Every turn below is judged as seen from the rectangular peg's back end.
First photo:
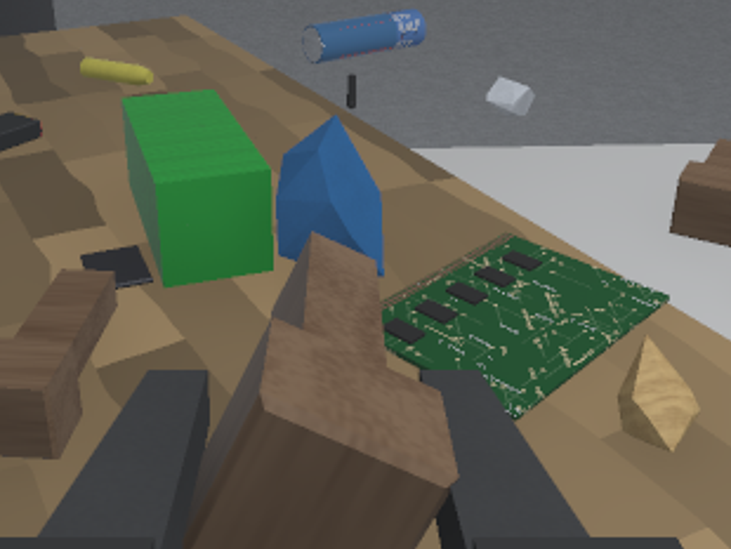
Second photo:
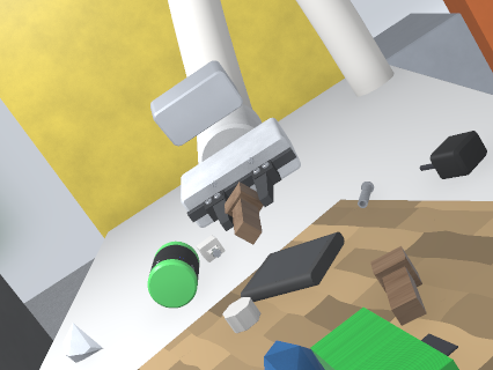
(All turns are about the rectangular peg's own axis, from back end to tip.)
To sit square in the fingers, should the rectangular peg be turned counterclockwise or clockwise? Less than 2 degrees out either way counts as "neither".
Counterclockwise
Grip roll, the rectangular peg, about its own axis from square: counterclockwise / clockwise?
Clockwise
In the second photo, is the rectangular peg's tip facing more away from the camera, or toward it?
Toward
